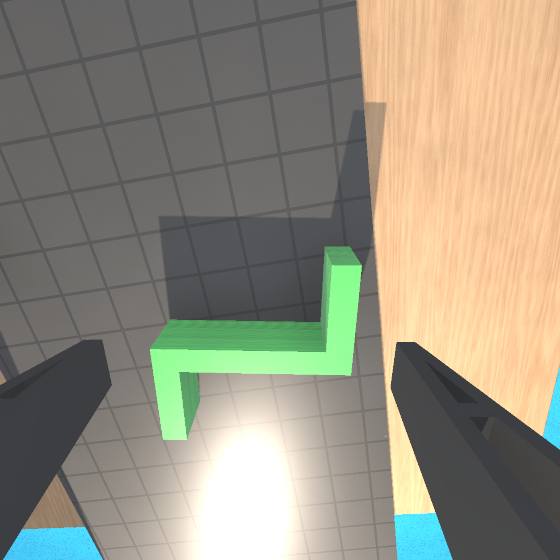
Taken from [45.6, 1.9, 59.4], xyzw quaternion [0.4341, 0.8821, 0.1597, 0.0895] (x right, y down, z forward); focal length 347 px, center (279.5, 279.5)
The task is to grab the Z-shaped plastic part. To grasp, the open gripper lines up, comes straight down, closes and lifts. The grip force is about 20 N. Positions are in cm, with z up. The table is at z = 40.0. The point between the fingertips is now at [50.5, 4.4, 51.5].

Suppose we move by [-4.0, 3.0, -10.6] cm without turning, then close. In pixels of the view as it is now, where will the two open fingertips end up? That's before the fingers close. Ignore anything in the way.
[286, 228] and [431, 228]

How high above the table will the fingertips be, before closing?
1.0 cm

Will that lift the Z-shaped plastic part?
No.

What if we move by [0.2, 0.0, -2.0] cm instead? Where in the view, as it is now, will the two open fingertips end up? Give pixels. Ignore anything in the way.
[134, 331] and [370, 332]

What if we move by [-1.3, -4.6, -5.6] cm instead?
[85, 192] and [287, 192]

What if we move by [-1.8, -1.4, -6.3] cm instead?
[171, 228] and [357, 228]

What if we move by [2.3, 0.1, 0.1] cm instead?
[71, 417] and [338, 420]

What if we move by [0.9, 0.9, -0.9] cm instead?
[134, 379] and [385, 382]

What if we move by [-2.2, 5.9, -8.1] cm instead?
[310, 300] and [464, 301]

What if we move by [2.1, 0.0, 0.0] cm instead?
[73, 411] and [341, 414]
